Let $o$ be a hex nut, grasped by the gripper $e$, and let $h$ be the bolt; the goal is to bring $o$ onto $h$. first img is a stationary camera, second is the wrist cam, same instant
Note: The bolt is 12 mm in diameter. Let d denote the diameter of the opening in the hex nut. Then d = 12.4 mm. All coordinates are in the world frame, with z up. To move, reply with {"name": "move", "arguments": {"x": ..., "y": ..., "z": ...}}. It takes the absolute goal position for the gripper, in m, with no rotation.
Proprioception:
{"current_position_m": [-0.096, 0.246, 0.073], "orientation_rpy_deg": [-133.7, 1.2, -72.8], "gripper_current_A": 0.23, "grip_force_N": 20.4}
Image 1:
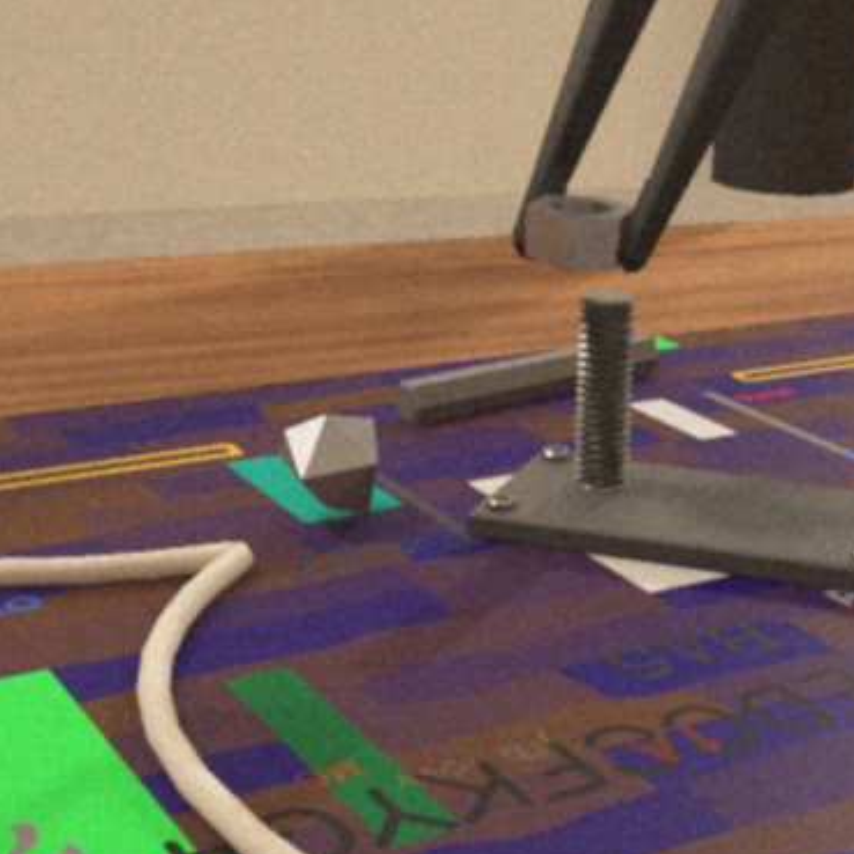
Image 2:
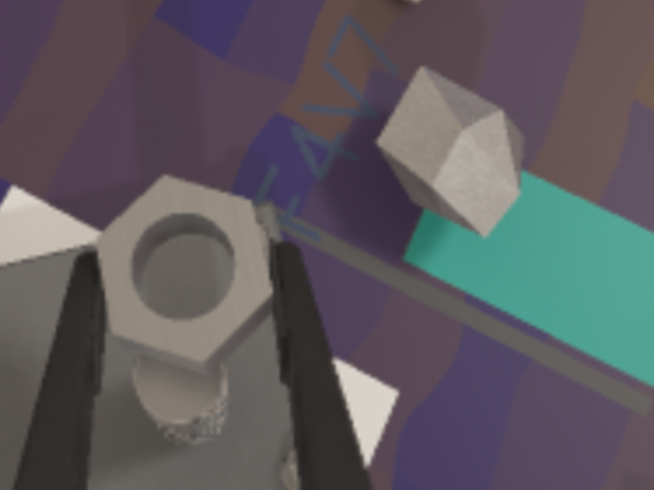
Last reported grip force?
20.4 N

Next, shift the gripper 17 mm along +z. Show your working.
Now at [-0.096, 0.246, 0.073]
Move by [0.000, 0.000, 0.017]
x: -0.096 + 0.000 = -0.096
y: 0.246 + 0.000 = 0.246
z: 0.073 + 0.017 = 0.090
=> {"name": "move", "arguments": {"x": -0.096, "y": 0.246, "z": 0.090}}
